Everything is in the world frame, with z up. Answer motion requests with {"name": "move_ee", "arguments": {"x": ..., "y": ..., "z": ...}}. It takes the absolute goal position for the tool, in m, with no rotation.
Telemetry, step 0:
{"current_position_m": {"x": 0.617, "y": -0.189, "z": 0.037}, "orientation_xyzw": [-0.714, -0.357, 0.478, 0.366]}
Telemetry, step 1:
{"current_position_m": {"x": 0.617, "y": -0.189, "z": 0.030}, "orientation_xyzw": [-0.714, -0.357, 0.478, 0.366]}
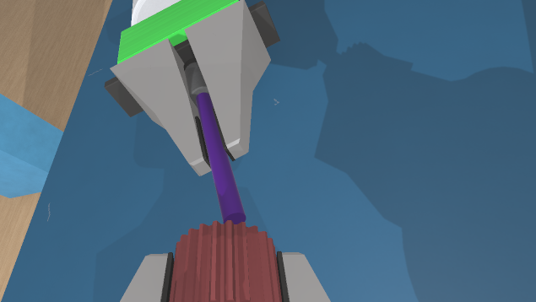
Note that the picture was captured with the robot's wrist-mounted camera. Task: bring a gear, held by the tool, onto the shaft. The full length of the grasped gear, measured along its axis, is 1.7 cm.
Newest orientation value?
[-0.714, -0.357, 0.478, 0.366]
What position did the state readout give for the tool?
{"x": 0.617, "y": -0.189, "z": 0.030}
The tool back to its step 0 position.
{"name": "move_ee", "arguments": {"x": 0.617, "y": -0.189, "z": 0.037}}
